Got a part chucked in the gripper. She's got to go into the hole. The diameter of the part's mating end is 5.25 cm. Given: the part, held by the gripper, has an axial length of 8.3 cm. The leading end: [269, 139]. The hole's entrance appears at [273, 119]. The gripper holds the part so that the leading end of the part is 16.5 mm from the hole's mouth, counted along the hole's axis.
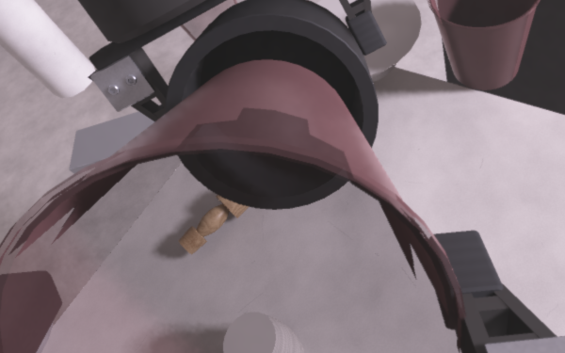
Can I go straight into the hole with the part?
Yes. It's lined up and straight, so slide it straight in.
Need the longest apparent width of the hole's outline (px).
182
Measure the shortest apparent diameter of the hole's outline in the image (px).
166
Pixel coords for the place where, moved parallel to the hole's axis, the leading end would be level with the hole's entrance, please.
[273, 119]
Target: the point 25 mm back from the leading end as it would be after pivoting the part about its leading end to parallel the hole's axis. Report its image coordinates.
[262, 179]
